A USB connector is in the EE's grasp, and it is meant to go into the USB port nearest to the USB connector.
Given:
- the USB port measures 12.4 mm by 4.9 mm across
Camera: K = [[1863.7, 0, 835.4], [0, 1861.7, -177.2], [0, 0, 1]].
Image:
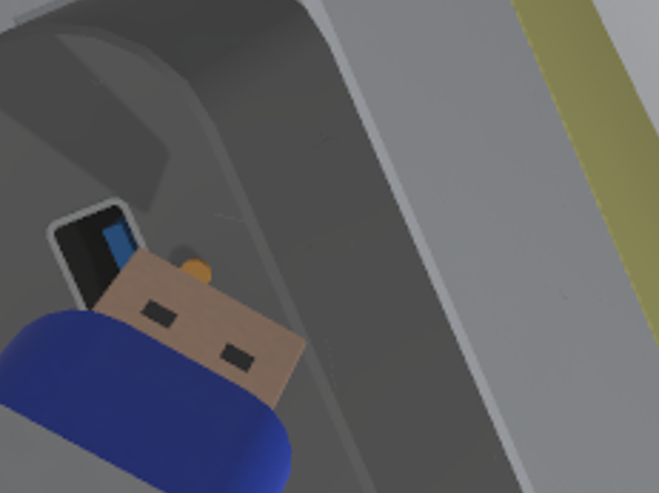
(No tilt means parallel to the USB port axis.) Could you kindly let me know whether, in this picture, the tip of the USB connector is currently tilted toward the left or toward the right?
The tip is tilted toward the left.
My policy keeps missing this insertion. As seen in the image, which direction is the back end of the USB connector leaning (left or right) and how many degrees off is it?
Right, 3 degrees
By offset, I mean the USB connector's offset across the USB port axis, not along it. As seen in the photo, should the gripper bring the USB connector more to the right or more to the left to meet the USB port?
It should bring it more to the left.
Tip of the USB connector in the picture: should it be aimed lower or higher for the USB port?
lower
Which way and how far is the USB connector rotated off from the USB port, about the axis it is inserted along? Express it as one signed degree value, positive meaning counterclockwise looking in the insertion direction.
+34°
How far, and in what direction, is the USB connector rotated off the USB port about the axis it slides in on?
34 degrees counterclockwise
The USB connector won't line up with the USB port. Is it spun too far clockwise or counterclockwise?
It's spun 34° too far counterclockwise.
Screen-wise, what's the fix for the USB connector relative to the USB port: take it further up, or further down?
Take it further down on the screen.
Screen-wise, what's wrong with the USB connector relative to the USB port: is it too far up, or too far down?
It's too far up on the screen.
